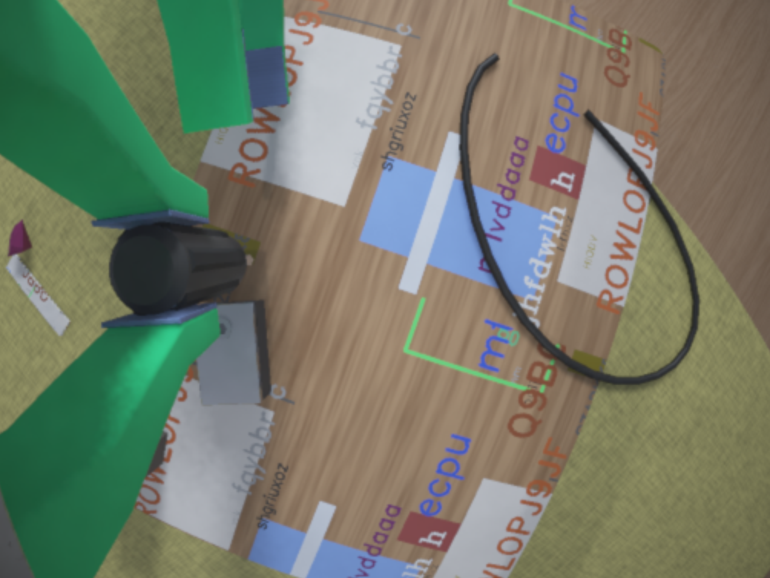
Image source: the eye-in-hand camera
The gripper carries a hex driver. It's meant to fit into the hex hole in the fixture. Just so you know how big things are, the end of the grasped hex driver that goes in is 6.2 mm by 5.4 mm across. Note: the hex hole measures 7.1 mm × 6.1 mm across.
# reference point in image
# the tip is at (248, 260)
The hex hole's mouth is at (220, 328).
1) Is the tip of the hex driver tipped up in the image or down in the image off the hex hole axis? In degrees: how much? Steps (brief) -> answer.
Tip at (248, 260)
50 mm back along its center line: (223, 262)
If it were straight, that would be at (231, 253)
The difference has a component of 9.1 px down in the image
At about 2.38 px/mm, that's 9.1 / 2.38 = 3.8 mm
Its back end leans asin(3.8 / 50) = 4° that way, so its tip points up in the image
So: 4° up
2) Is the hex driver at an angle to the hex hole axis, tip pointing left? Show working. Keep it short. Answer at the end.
Tip at (248, 260)
50 mm back along its center line: (223, 262)
If it were straight, that would be at (231, 253)
The difference has a component of 8.1 px left
At about 2.32 px/mm, that's 8.1 / 2.32 = 3.5 mm
Its back end leans asin(3.5 / 50) = 4° that way, so its tip points right
So: no
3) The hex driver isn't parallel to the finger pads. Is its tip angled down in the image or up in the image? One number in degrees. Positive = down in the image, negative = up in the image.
0
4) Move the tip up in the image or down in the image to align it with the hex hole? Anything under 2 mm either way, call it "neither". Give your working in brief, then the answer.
Tip at (248, 260), hex hole at (220, 328)
Gap along the axis ≈ 8.2 mm
Pushed straight in, it lands at (250, 260)
Its miss has a component of 68.4 px up in the image
Scale that way ≈ 1.83 px/mm
Offset = 68.4 / 1.83 = 37.4 mm
So: down
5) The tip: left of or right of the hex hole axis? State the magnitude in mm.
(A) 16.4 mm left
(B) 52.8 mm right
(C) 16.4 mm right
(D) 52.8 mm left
C
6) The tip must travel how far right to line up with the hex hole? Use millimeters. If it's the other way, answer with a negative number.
-16.4
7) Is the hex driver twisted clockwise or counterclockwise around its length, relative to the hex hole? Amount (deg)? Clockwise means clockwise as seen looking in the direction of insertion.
Unclear from this view: probably between 10° clockwise and 23° counterclockwise. A closer look or another angle would help.
